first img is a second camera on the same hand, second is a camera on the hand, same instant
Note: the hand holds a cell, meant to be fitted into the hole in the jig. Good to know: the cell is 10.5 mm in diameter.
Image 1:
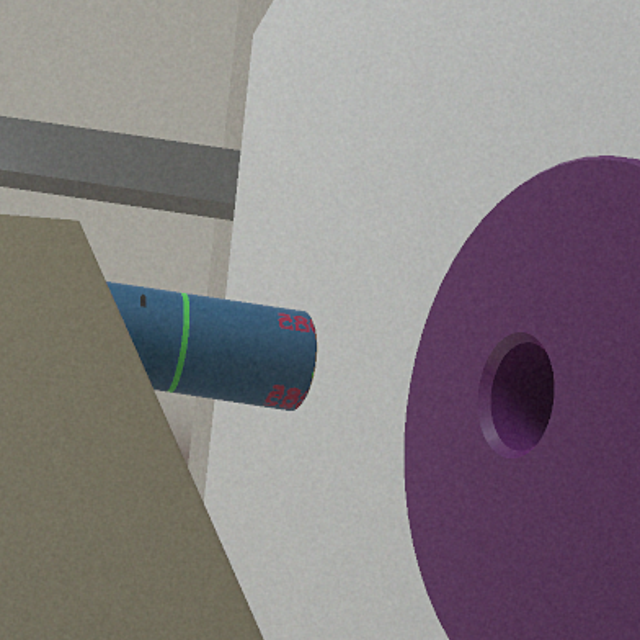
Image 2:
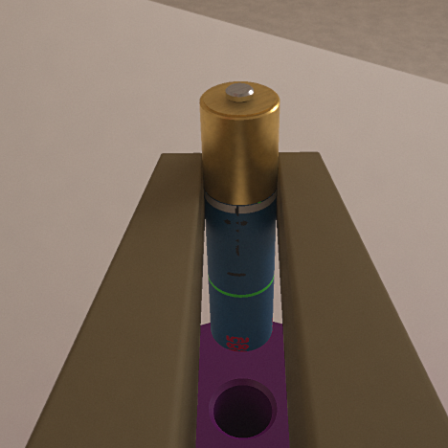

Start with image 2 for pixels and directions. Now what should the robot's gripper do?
It's lined up and straight, so guide it straight in.
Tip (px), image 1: (300, 361)
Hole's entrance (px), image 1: (513, 394)
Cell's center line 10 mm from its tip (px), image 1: (204, 346)
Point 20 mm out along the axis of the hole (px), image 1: (319, 365)
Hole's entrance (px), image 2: (242, 407)
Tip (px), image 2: (241, 328)
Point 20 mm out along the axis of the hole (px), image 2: (242, 336)
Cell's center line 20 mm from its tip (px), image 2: (240, 238)
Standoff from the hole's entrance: 21.9 mm
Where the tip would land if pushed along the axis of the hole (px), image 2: (242, 406)
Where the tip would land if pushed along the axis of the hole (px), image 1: (511, 393)
